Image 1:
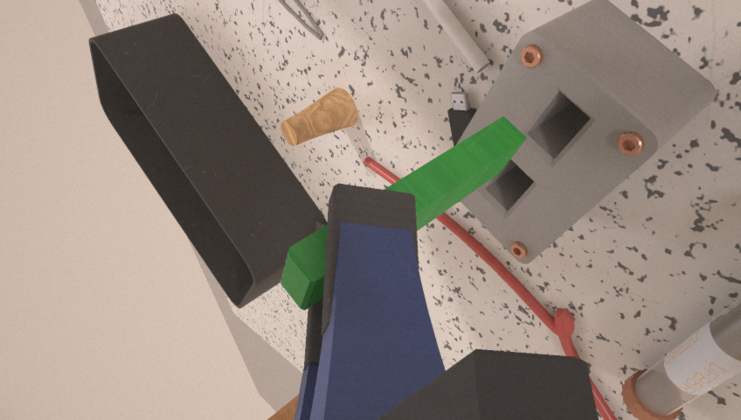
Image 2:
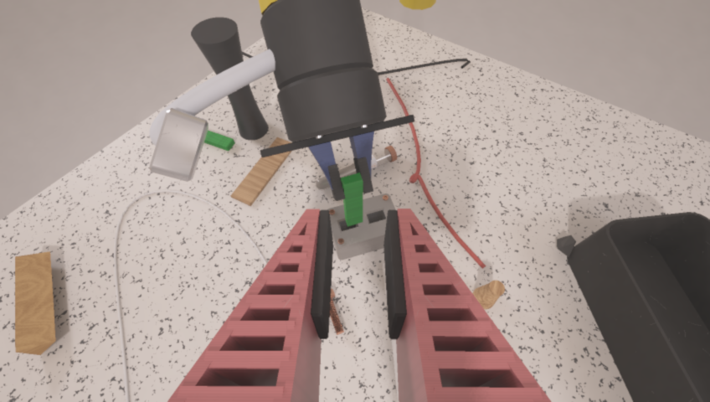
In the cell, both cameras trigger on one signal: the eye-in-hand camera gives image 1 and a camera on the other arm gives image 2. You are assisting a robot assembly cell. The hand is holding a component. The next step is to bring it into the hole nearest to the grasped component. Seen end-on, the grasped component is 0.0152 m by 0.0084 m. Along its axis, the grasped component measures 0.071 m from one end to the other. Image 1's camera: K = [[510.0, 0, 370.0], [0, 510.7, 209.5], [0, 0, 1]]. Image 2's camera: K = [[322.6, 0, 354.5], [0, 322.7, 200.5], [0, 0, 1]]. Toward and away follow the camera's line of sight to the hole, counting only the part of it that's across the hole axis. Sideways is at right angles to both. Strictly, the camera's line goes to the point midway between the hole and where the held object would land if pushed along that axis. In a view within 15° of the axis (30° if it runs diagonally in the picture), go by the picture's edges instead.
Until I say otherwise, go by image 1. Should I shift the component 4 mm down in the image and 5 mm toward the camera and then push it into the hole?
Yes. It's already straight, so go ahead.
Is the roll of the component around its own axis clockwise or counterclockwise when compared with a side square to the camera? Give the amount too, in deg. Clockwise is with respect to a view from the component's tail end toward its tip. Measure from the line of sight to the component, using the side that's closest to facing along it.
Counterclockwise, 16 deg
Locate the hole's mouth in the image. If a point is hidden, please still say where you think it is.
(553, 128)
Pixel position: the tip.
(503, 144)
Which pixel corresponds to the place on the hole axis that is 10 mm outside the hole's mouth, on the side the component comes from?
(532, 143)
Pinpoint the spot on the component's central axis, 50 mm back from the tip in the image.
(369, 233)
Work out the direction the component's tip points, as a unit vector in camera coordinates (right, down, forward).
[0.73, -0.46, 0.51]
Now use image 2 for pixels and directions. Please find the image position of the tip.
(354, 220)
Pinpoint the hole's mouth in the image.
(348, 223)
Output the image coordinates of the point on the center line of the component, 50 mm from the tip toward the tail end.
(352, 192)
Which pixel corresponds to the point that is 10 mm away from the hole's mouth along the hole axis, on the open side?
(348, 218)
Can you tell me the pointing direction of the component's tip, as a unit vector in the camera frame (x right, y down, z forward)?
[0.02, 0.51, 0.86]
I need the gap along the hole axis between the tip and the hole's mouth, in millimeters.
13 mm
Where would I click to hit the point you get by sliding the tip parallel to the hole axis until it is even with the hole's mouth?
(354, 227)
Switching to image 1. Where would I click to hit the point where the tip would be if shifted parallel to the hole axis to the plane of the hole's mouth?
(531, 125)
